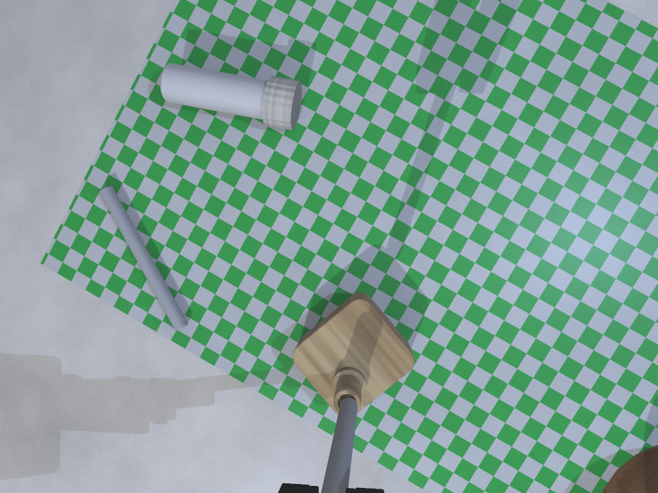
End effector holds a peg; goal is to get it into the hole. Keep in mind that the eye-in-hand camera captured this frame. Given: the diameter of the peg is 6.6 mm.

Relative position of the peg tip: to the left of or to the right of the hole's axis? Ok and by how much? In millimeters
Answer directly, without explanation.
Right, 0.8 mm
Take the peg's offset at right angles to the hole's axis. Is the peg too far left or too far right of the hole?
right
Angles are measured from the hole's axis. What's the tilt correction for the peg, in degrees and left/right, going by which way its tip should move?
2° left
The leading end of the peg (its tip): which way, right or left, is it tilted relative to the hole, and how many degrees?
Right, 2°
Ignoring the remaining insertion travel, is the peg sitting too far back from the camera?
No.
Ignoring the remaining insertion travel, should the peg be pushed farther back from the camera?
Yes.
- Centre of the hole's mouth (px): [347, 403]
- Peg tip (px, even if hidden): [349, 405]
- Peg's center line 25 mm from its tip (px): [343, 436]
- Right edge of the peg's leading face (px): [356, 406]
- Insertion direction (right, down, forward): [0.08, -0.04, 1.00]
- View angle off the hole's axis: 21°
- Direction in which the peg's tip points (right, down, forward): [0.11, -0.06, 0.99]
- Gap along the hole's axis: 4.4 mm
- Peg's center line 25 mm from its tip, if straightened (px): [346, 435]
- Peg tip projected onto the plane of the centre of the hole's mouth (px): [349, 401]
